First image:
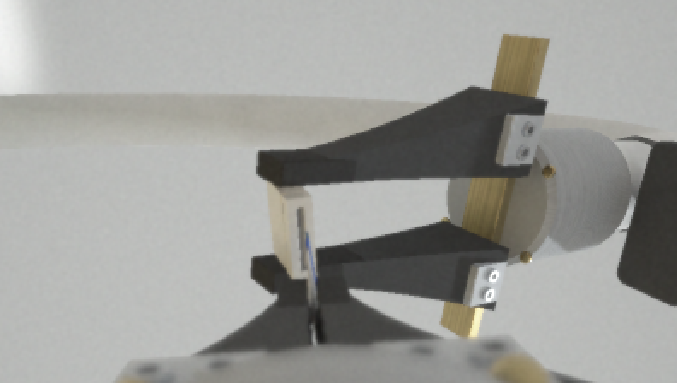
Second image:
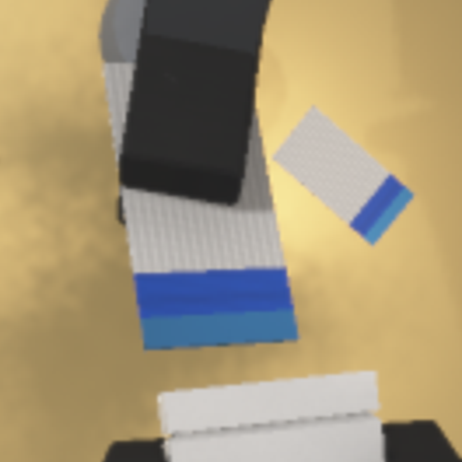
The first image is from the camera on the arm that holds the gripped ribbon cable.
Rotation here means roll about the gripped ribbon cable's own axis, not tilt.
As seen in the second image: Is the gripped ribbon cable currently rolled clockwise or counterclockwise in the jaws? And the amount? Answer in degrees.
5° clockwise
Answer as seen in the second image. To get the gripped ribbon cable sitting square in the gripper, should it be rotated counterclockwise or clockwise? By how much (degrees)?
5° counterclockwise
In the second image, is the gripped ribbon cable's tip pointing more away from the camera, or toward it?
toward
